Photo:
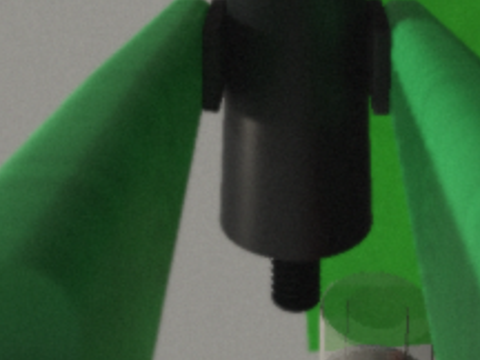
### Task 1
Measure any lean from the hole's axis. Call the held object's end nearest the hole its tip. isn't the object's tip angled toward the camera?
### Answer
yes

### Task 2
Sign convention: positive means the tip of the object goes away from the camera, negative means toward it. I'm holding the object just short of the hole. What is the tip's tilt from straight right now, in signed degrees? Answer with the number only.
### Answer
-3

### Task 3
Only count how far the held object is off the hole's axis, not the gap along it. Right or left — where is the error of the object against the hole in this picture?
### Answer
Left
